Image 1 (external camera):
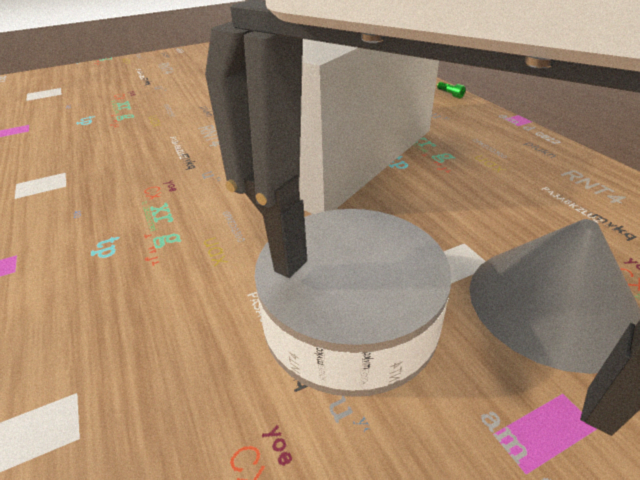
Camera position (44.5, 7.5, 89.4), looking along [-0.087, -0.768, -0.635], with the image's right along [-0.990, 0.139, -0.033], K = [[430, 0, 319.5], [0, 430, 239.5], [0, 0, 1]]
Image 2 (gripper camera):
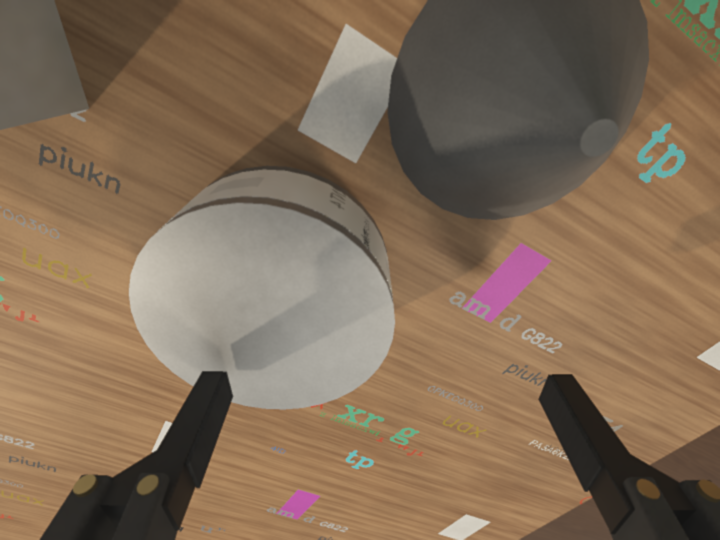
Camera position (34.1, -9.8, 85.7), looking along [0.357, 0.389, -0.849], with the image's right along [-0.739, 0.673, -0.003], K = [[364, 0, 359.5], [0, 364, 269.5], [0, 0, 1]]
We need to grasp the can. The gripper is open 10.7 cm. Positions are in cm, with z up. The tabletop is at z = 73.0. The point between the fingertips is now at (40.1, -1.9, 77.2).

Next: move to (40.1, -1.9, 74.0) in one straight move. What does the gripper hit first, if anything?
The can

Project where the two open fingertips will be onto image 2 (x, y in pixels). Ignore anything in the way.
(253, 323) and (510, 325)

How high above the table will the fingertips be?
1.0 cm
